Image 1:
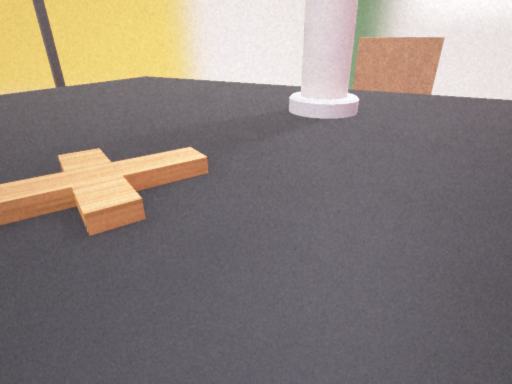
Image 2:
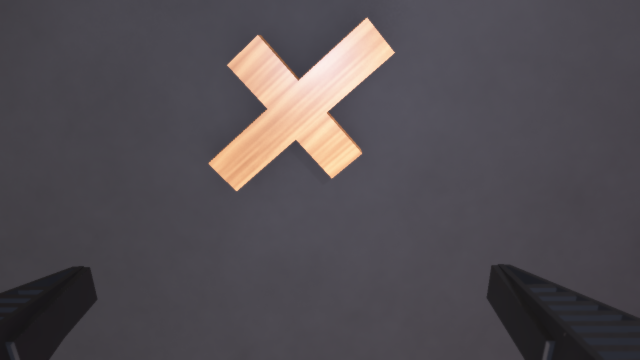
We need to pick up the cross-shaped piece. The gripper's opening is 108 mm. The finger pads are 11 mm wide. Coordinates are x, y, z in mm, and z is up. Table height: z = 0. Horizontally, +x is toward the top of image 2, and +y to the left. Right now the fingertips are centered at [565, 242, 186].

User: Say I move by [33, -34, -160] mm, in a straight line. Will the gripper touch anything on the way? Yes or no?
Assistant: No

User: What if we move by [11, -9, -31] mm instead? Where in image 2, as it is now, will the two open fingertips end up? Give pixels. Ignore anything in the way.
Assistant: [163, 201] and [483, 198]

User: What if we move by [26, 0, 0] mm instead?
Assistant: [75, 195] and [502, 192]

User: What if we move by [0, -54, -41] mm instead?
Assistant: [299, 219] and [593, 217]

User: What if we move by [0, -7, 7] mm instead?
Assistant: [108, 299] and [528, 297]

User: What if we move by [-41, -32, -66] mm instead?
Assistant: [256, 277] and [492, 276]

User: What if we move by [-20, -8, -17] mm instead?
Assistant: [159, 306] and [485, 304]

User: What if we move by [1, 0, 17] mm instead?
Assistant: [55, 322] and [517, 320]
